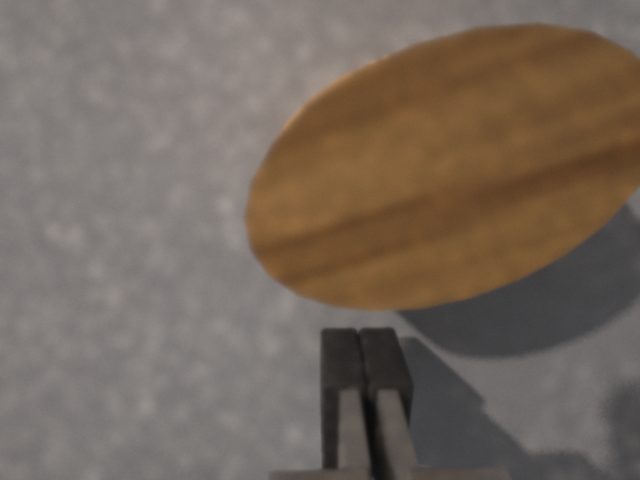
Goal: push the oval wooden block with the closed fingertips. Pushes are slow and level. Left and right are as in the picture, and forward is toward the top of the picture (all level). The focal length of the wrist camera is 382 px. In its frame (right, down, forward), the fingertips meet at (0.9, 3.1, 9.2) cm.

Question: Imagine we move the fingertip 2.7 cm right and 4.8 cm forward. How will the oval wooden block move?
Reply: It slides, and turns counterclockwise by about 30° (seen from above).

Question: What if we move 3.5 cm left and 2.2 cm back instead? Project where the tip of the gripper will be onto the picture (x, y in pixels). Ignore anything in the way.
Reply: (218, 440)
